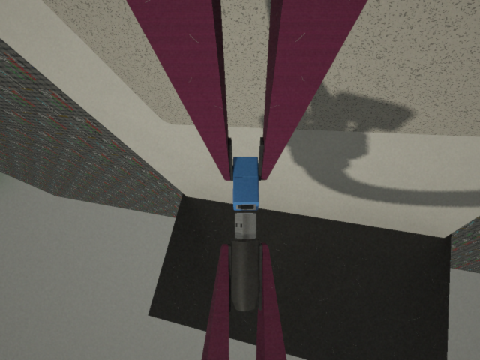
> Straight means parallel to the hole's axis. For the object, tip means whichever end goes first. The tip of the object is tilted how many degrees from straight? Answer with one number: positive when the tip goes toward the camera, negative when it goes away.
+16°

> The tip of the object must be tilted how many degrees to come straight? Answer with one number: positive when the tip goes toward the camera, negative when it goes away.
-16°
